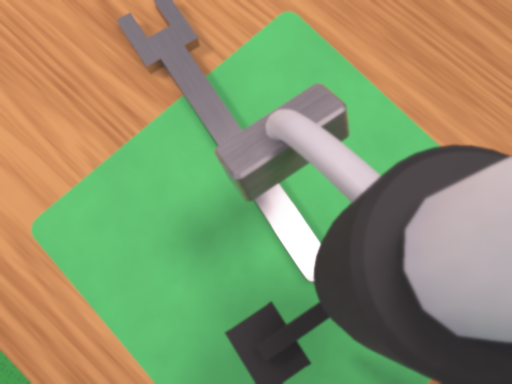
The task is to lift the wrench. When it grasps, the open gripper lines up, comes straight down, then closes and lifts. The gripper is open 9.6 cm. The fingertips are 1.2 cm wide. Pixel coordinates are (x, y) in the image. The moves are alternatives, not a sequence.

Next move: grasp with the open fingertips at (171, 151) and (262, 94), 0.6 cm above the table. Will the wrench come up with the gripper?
Yes

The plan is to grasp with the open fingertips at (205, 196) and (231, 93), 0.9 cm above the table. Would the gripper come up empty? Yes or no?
Yes

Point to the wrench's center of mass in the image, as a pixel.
(218, 121)
